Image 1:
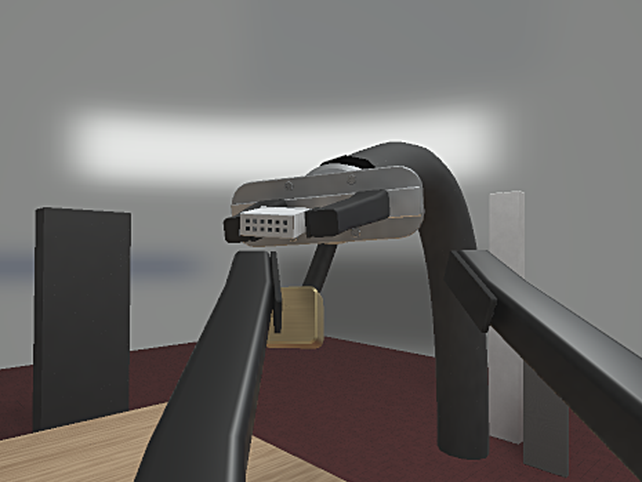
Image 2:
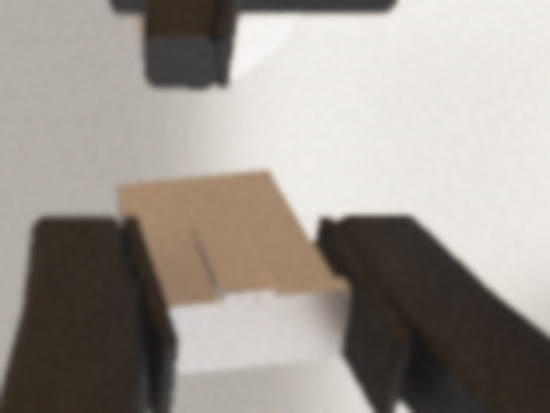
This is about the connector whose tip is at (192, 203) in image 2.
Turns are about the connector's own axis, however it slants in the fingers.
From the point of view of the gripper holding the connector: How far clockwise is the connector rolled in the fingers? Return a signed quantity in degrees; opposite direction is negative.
-7

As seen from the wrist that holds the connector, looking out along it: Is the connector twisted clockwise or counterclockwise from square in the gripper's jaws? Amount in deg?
counterclockwise, 7°

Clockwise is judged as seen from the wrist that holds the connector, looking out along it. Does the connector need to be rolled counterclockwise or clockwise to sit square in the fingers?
clockwise

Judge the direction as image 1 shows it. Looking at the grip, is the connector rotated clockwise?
yes
